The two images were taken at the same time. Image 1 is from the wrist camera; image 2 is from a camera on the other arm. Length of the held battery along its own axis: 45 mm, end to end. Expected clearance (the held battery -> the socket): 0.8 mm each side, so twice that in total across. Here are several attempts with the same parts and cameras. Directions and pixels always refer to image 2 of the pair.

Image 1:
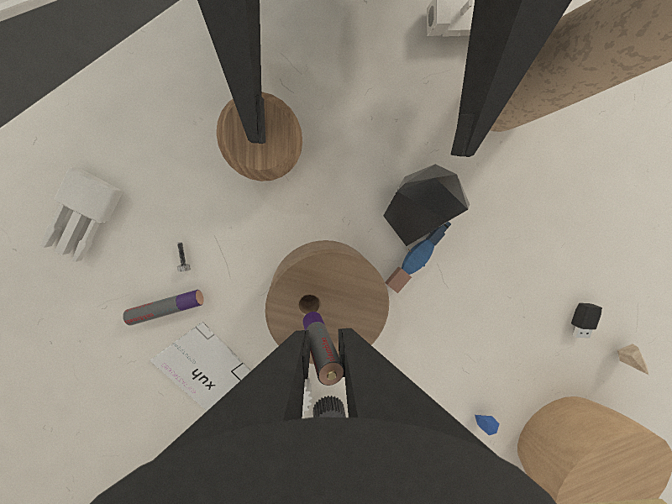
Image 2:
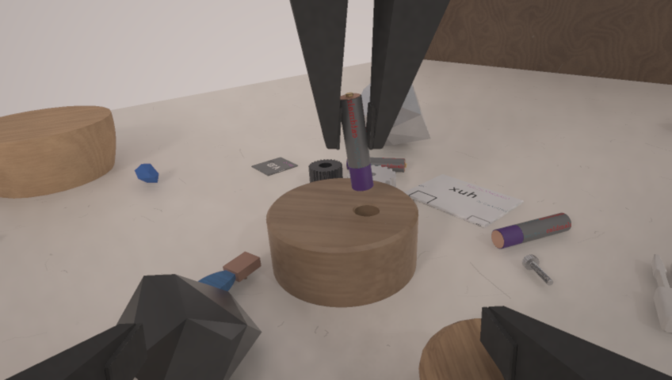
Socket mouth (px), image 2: (366, 209)
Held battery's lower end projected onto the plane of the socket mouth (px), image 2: (363, 205)
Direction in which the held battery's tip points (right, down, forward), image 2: [0.16, 0.88, 0.44]

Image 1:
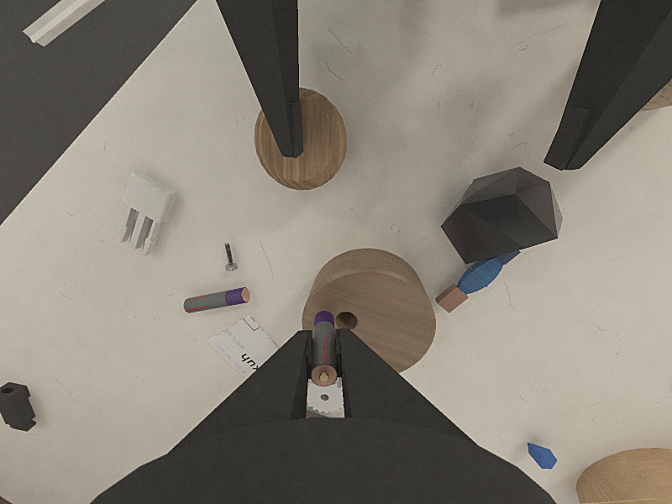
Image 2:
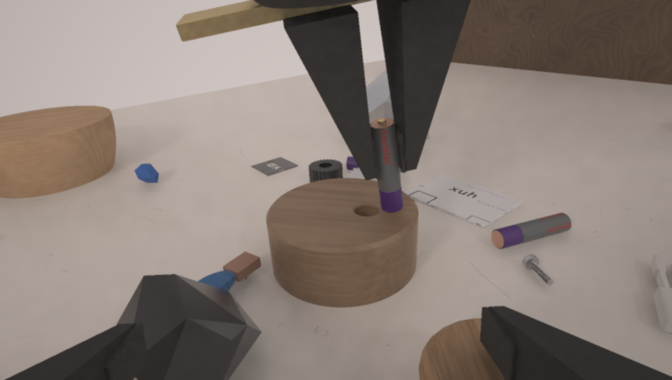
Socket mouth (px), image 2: (366, 209)
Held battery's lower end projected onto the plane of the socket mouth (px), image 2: (392, 209)
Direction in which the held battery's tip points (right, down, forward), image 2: [0.17, 0.81, 0.56]

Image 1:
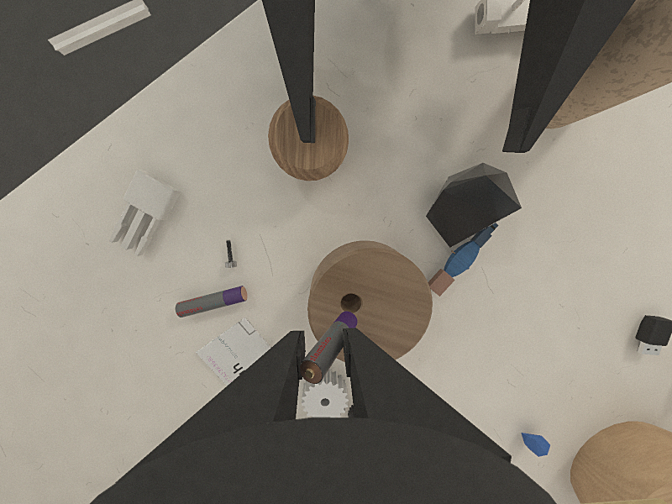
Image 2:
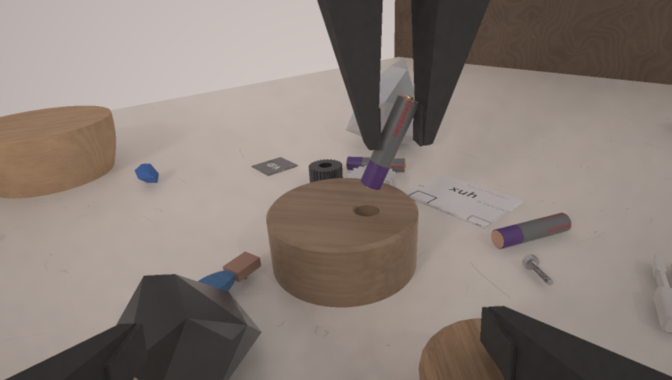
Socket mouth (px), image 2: (366, 209)
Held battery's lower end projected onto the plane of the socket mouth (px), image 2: (370, 204)
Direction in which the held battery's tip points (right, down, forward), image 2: [-0.36, 0.87, 0.33]
